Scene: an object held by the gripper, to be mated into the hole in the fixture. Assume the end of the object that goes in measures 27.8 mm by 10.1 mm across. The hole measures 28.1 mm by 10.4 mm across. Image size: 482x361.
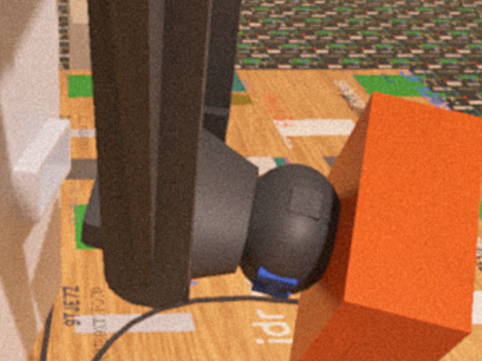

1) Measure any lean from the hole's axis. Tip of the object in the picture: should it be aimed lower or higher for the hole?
lower

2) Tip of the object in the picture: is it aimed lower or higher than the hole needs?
higher

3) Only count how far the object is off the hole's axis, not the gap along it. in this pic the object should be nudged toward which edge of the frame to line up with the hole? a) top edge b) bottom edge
a

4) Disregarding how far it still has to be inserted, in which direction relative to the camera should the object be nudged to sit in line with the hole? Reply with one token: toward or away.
away

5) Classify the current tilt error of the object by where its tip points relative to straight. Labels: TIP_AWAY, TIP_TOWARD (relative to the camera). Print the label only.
TIP_TOWARD

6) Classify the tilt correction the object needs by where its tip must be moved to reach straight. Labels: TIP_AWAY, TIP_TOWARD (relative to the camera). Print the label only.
TIP_AWAY
